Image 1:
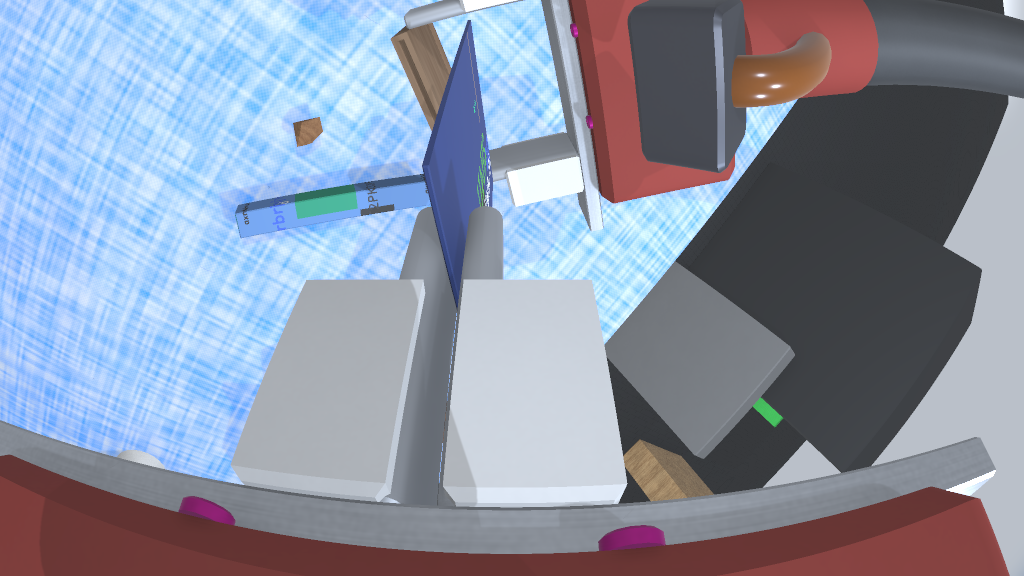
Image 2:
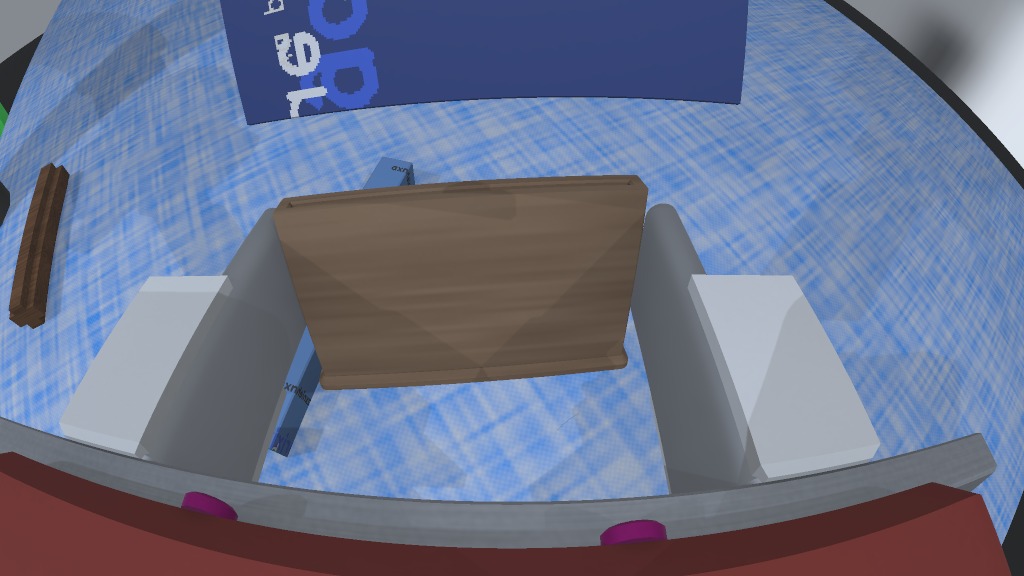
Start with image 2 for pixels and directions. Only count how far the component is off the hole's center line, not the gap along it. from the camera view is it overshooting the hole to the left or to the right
to the right
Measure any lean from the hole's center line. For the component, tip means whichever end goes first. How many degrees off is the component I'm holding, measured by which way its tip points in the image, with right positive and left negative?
3°
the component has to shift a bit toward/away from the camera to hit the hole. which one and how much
away, 20.1 mm
